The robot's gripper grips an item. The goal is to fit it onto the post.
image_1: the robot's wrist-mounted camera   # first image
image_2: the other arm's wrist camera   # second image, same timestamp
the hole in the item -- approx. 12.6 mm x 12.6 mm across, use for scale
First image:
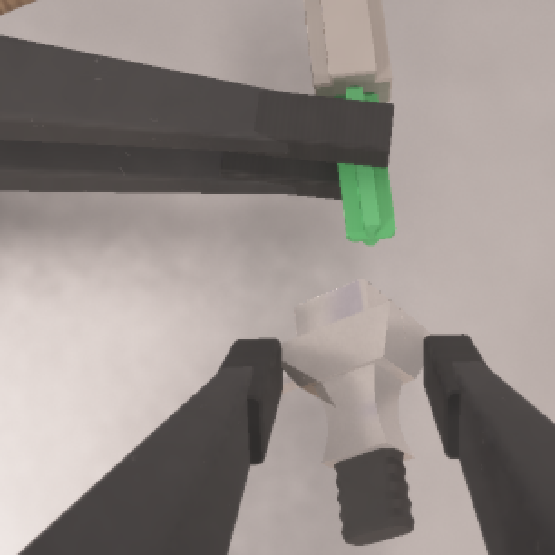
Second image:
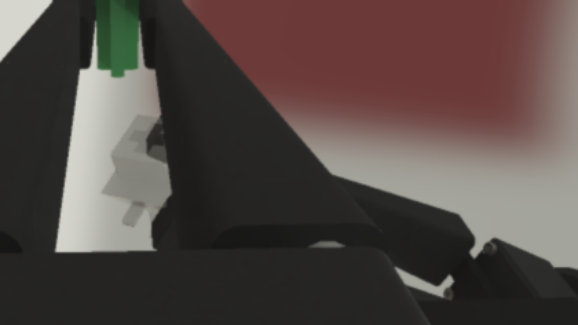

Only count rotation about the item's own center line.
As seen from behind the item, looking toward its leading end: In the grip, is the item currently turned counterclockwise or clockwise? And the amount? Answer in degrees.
30 degrees counterclockwise
